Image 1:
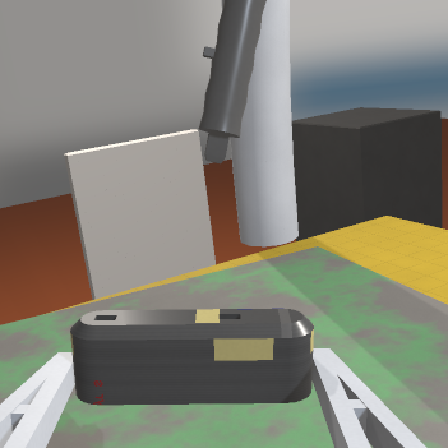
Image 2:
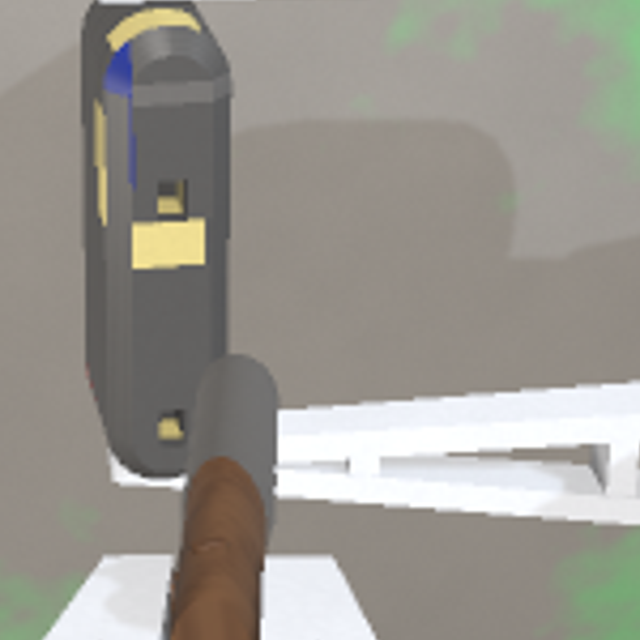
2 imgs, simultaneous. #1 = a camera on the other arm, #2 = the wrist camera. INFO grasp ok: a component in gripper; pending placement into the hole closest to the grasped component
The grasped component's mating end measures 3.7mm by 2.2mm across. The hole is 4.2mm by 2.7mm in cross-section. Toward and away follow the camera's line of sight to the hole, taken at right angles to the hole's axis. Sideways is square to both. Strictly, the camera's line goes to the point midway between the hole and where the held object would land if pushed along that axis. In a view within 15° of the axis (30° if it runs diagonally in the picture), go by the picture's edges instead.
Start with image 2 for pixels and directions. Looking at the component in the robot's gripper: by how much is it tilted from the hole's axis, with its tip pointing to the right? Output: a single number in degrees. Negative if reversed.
+8
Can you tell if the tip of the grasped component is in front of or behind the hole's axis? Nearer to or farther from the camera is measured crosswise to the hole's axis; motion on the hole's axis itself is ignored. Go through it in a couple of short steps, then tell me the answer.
Image 2: tip at [239, 380], hole at [173, 201]
Image 1: tip at [213, 162], hole at [229, 316]
Let g be the gap along the axis, d the offset away from image 2's camera, and s the offset to the right in image 2
s ≈ -1.2 mm
In image 2 it looks 15.5 mm out along the axis: 0.44 g + 0.9 d + 0.01 s = 15.5
In image 1 it looks 28.0 mm out along the axis: 0.92 g - 0.15 d - 0.35 s = 28.0
Solving: g = 30.4 mm, d = 2.4 mm
Answer: Behind
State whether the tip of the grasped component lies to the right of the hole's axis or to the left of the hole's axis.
Left
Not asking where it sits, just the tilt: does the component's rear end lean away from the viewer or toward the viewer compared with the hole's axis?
Toward
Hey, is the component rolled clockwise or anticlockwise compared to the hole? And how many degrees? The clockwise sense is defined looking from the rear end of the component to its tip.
6 degrees anticlockwise
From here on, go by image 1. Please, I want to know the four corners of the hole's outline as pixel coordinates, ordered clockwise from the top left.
[219, 314], [240, 313], [240, 319], [219, 319]
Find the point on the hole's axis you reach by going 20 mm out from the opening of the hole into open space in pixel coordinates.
[228, 217]
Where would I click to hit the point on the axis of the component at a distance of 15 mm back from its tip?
[229, 79]
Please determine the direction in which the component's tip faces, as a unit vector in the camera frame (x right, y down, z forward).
[-0.19, 0.98, 0.08]
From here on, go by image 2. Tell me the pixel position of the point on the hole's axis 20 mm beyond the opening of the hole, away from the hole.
[216, 296]
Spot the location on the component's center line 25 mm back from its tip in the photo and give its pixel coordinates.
[230, 484]
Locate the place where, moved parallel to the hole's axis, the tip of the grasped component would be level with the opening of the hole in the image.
[170, 227]
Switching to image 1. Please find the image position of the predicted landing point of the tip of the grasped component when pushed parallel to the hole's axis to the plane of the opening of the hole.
[216, 316]
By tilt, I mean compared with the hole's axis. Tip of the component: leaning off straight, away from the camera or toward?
Toward
